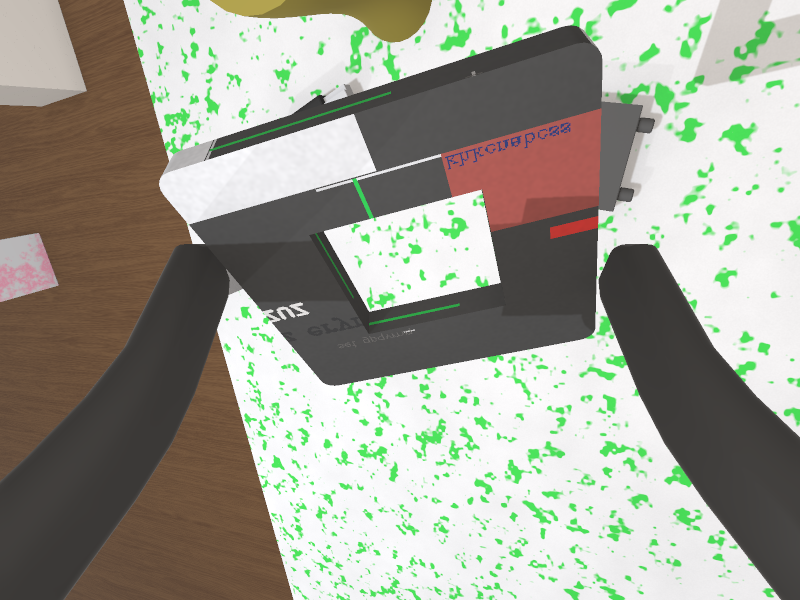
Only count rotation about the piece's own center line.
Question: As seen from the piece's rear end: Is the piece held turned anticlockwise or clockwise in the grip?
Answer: Anticlockwise

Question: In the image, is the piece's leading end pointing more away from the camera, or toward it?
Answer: Away

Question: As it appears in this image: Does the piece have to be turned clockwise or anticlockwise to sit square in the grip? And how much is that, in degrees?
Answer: Clockwise, 17°
